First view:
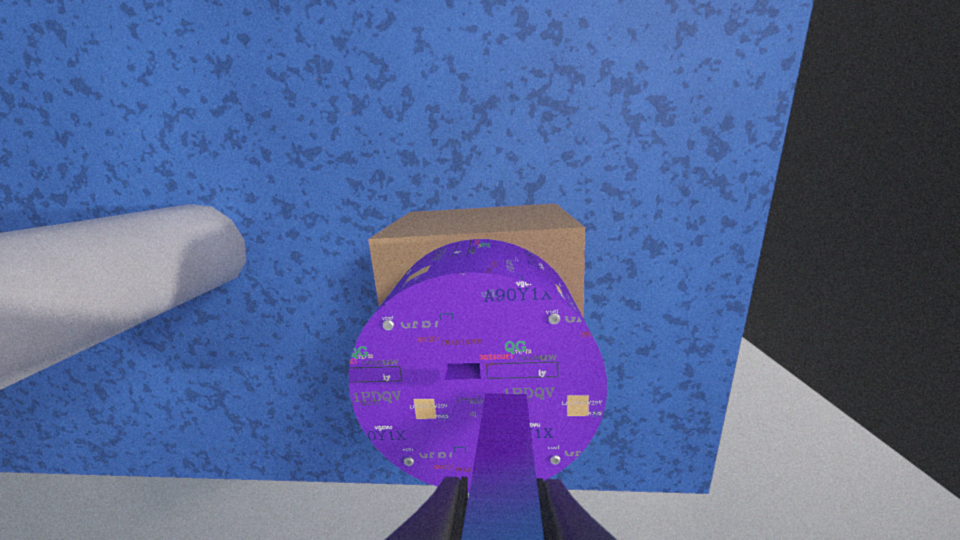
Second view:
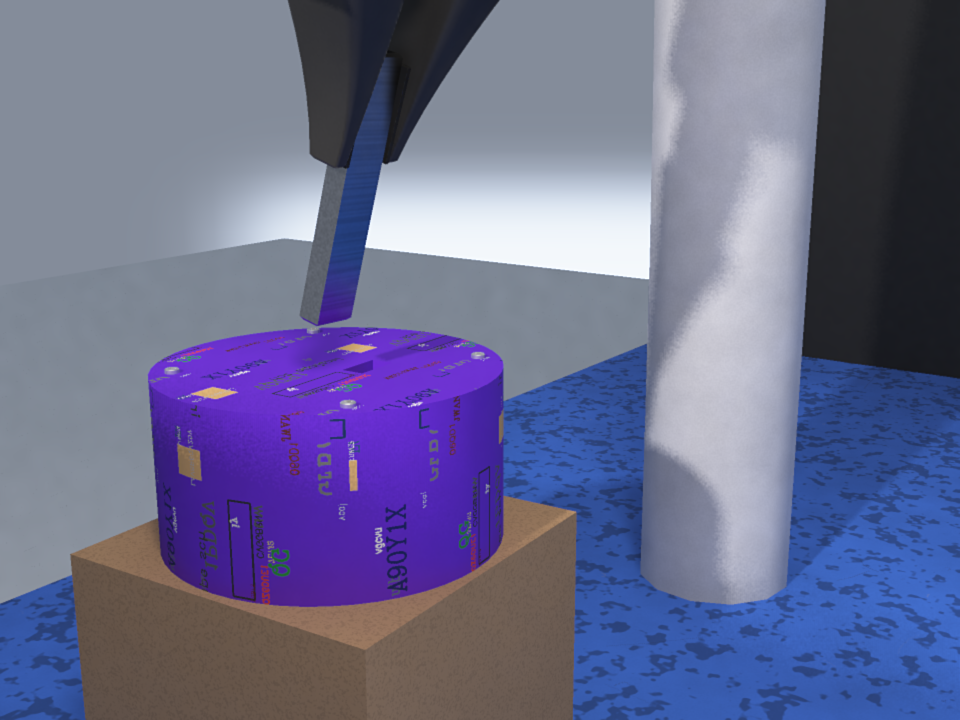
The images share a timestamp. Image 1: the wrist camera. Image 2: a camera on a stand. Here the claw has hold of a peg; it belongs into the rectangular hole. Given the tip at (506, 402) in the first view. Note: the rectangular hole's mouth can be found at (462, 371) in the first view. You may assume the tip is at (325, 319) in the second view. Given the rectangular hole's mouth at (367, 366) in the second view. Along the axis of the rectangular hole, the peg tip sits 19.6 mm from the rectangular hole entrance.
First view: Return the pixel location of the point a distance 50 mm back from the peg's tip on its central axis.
(504, 487)
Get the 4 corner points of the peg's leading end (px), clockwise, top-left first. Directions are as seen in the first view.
(488, 394), (523, 395), (523, 410), (488, 409)
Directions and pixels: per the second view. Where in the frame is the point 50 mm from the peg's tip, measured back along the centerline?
(353, 170)
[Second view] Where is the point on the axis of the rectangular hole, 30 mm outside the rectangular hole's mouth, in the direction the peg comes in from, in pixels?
(365, 279)
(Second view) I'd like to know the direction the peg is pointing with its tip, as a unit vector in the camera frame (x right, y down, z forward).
[-0.22, 0.91, 0.35]
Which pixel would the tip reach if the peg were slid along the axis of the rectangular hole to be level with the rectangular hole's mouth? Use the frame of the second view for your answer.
(327, 378)
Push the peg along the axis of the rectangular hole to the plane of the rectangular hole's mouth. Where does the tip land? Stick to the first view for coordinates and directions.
(505, 373)
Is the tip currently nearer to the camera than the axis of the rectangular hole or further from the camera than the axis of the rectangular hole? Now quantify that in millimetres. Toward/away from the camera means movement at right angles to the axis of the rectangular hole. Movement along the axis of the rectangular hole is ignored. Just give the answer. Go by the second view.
nearer, 14.0 mm
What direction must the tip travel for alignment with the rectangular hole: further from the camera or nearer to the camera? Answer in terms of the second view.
further
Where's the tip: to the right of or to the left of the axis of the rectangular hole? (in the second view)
left
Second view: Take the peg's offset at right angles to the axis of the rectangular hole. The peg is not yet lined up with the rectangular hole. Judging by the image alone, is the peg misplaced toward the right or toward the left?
Toward the left
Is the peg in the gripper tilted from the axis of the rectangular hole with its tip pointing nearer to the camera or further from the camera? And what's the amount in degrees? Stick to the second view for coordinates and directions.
further, 9 degrees
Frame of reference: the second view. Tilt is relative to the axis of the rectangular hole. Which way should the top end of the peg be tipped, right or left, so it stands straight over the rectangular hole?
It should be tipped left.
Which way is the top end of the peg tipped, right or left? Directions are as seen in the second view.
It's tipped right.
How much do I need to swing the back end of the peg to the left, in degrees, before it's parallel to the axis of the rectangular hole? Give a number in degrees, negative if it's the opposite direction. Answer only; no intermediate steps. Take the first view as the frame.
-3
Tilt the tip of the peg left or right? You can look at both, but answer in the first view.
Left
